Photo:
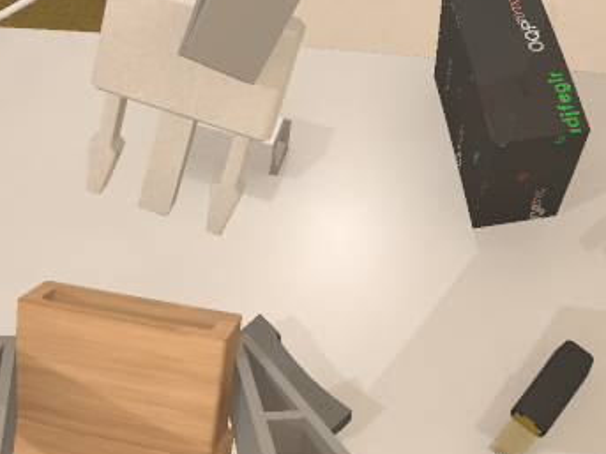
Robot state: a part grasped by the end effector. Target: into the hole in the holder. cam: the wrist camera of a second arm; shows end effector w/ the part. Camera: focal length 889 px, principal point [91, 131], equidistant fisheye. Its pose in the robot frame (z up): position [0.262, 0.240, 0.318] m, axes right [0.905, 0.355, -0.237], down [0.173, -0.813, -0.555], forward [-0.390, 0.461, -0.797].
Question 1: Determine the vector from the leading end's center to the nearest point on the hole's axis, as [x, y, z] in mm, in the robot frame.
[3.4, -12.8, 15.5]
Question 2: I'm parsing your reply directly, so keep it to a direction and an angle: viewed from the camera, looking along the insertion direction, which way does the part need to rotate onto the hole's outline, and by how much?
clockwise 4°
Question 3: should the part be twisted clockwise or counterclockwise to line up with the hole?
clockwise
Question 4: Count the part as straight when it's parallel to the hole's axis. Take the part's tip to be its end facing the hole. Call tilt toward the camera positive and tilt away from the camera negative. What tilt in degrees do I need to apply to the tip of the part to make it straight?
+21°
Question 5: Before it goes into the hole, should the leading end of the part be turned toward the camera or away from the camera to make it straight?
toward
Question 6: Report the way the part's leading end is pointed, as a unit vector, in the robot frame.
[-0.20, -0.53, -0.82]
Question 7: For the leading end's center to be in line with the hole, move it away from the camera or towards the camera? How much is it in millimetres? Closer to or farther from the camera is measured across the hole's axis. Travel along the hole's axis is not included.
20.1 mm towards
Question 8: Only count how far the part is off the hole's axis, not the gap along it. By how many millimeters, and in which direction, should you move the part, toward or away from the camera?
20.1 mm toward the camera
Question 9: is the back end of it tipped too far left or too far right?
right
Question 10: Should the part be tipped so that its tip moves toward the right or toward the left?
Its tip should move toward the right.
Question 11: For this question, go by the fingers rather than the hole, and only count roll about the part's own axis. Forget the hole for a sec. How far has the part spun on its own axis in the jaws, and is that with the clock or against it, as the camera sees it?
30 degrees with the clock
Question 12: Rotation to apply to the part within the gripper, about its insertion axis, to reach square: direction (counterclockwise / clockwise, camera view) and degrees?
counterclockwise, 30°
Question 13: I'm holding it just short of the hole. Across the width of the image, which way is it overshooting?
To the right.
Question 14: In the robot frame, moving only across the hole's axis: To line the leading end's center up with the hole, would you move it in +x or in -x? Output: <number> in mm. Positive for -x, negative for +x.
-3.4
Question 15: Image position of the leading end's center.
[156, 205]
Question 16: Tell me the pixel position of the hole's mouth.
[130, 308]
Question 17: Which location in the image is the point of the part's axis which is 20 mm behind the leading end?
[178, 123]
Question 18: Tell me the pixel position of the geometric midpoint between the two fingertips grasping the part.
[192, 64]
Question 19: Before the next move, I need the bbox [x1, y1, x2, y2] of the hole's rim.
[38, 287, 222, 330]
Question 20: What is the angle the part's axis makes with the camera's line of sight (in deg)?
57
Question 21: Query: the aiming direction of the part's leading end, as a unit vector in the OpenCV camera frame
[-0.18, 0.85, 0.49]
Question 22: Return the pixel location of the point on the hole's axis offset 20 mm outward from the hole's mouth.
[138, 207]
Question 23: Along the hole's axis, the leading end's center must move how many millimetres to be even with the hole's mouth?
16.2 mm
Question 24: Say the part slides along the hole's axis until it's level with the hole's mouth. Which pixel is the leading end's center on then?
[150, 278]
